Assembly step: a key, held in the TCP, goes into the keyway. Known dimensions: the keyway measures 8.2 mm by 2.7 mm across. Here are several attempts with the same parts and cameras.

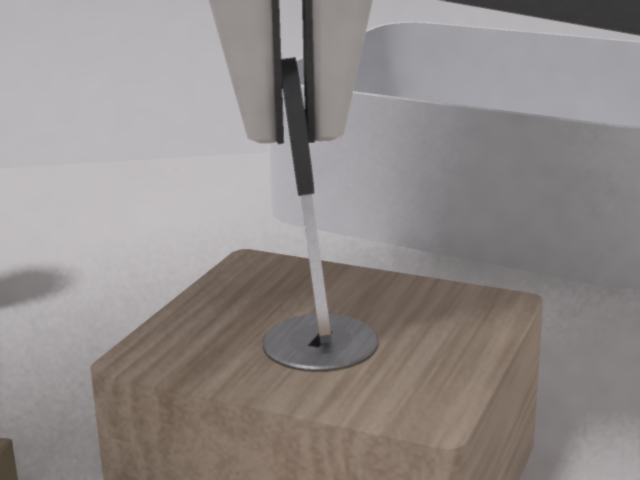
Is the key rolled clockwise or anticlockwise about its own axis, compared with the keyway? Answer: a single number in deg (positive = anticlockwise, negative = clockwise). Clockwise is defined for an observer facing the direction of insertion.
27

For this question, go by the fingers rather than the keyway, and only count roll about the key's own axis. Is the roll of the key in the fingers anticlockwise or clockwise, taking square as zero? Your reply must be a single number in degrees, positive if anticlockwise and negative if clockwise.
0

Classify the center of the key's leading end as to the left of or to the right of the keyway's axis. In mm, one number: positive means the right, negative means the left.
1

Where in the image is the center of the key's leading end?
[325, 340]

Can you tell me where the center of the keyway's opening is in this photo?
[320, 338]

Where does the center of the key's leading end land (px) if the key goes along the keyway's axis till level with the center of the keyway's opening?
[325, 342]

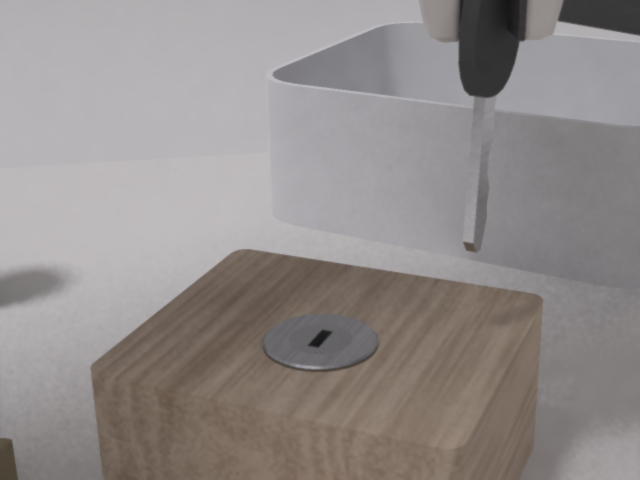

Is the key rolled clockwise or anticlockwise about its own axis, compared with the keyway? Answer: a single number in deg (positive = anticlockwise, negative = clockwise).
-5

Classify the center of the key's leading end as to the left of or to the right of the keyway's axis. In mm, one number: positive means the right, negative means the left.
33

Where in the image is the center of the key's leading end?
[473, 250]

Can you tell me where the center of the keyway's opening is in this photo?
[320, 338]

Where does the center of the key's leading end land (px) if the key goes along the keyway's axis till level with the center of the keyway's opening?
[470, 327]

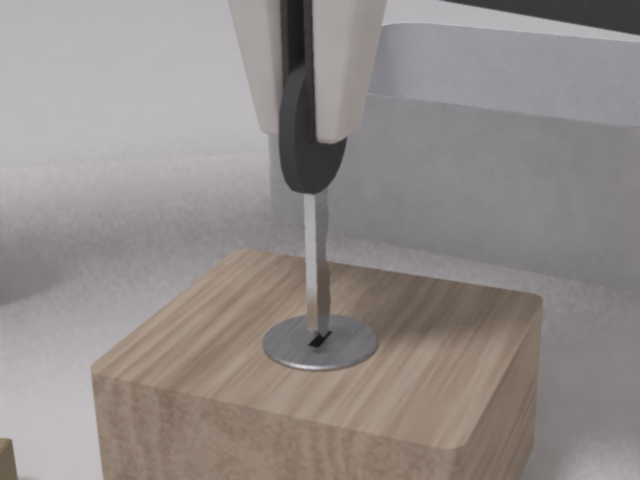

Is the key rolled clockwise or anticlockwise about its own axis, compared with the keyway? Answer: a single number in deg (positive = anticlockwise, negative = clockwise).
0

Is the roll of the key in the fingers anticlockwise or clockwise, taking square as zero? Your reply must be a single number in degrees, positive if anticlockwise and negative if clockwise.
0

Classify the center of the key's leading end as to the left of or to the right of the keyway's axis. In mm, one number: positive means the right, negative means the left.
0

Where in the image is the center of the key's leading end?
[320, 334]

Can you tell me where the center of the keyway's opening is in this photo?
[320, 338]

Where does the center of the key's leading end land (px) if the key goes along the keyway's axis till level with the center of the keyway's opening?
[320, 338]

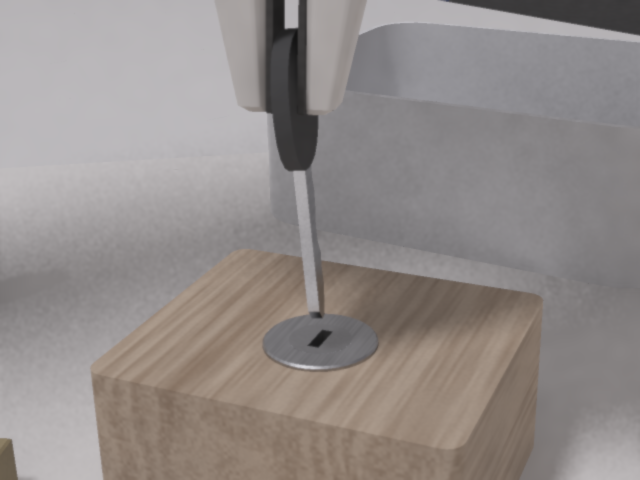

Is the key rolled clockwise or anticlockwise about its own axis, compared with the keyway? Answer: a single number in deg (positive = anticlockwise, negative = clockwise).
13

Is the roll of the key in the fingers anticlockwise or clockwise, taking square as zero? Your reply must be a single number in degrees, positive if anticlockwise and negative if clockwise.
0

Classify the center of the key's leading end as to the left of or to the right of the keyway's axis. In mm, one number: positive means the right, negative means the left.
0

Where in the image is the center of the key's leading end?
[318, 316]

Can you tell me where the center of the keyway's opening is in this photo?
[320, 338]

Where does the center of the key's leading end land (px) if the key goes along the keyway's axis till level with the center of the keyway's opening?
[318, 344]

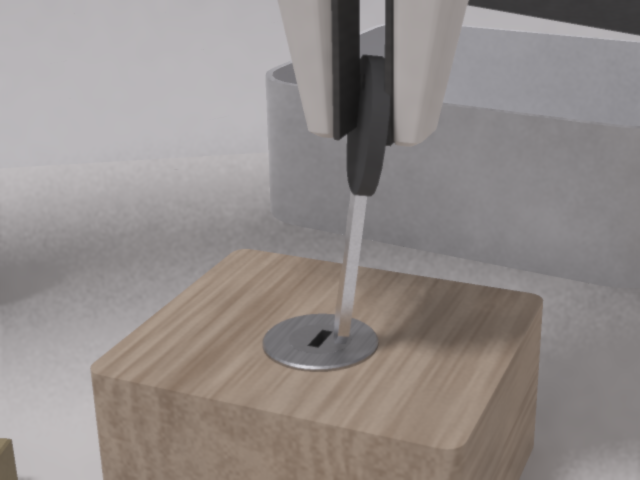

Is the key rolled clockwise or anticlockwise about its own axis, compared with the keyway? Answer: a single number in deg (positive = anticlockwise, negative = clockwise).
29

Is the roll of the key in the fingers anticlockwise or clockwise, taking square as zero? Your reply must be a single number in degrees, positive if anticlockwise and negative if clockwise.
29

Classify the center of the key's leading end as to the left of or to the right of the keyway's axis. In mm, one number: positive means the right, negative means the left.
4

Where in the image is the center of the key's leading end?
[339, 341]

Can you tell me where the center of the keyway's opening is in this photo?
[320, 338]

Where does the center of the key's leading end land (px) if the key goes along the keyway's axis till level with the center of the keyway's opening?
[339, 347]

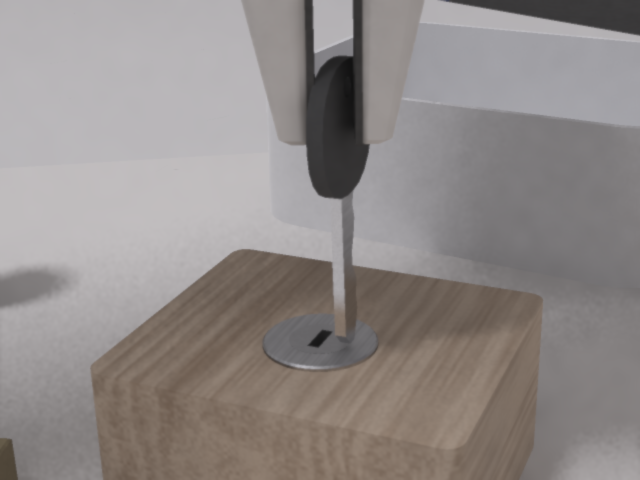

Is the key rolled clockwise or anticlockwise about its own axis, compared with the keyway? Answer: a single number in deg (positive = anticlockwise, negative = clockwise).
2

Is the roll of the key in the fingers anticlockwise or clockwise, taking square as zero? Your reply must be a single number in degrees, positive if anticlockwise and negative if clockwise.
-22

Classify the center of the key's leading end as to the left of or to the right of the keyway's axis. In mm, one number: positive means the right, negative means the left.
6

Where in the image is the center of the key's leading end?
[347, 340]

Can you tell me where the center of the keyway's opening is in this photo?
[320, 338]

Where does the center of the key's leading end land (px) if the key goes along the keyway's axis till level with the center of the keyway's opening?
[347, 345]

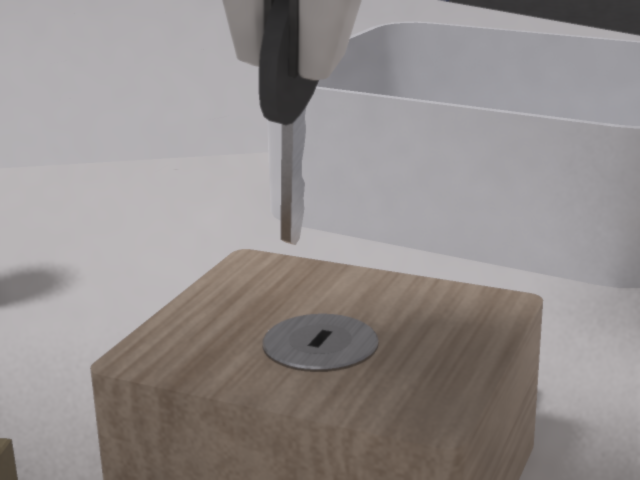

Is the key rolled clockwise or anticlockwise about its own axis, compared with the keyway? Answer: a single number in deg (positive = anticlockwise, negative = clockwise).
2

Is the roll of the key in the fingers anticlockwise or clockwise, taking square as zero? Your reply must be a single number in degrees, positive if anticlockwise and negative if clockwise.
0

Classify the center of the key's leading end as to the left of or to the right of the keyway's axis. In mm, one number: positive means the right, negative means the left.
-5

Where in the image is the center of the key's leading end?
[292, 240]

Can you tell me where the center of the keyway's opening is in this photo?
[320, 338]

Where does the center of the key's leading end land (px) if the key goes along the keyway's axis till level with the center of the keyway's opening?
[295, 332]

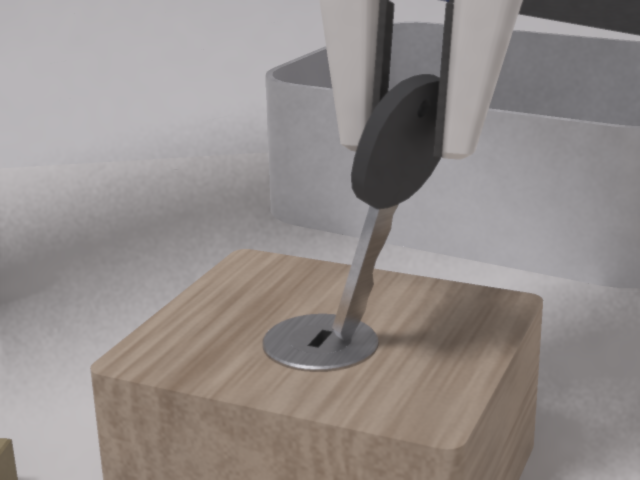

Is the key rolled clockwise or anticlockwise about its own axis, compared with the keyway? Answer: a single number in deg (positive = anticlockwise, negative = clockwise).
-17

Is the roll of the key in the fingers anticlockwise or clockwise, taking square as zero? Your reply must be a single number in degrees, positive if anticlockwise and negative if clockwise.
-29

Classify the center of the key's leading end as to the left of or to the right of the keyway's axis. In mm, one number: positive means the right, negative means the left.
5

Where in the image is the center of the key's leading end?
[343, 336]

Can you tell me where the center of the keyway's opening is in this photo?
[320, 338]

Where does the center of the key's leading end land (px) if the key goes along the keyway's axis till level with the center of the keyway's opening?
[343, 339]
